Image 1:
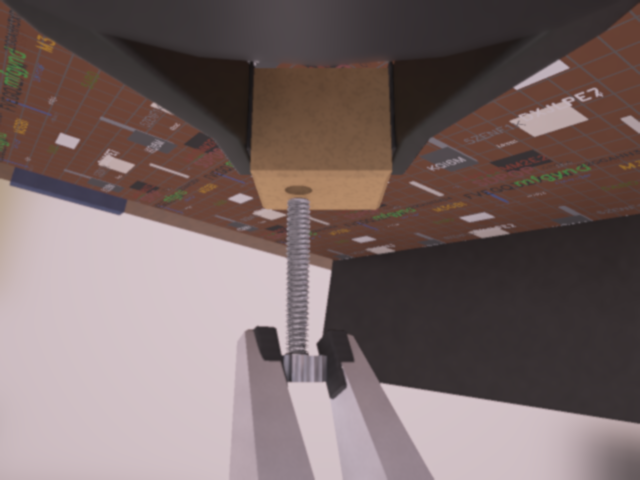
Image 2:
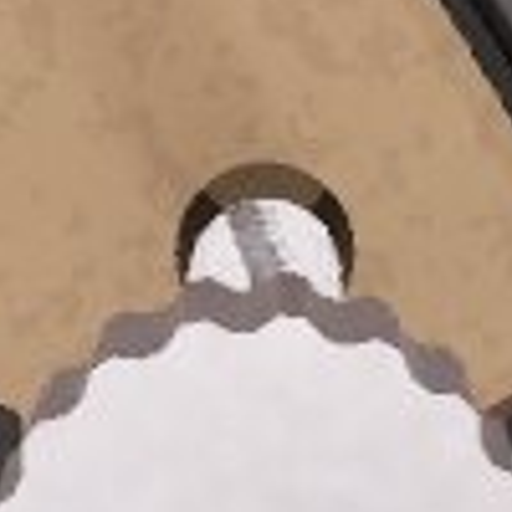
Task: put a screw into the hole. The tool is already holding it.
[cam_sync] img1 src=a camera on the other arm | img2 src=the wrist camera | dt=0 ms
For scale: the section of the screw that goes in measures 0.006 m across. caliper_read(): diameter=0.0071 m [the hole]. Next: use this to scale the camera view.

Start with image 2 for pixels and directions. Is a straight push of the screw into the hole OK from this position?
Yes. It's lined up and straight, so guide it straight in.
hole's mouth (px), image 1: (298, 190)
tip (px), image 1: (298, 200)
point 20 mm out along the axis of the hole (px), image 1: (297, 267)
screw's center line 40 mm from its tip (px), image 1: (296, 363)
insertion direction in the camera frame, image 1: [0.00, -0.96, 0.27]
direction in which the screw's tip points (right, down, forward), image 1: [0.00, -0.97, 0.26]
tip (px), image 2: (265, 272)
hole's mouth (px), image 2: (265, 252)
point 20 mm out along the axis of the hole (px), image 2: (265, 365)
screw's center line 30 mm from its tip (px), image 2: (263, 465)
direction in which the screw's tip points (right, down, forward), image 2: [0.00, 0.05, 1.00]
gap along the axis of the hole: 2.9 mm
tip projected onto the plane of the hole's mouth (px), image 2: (265, 257)
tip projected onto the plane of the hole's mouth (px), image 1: (298, 190)
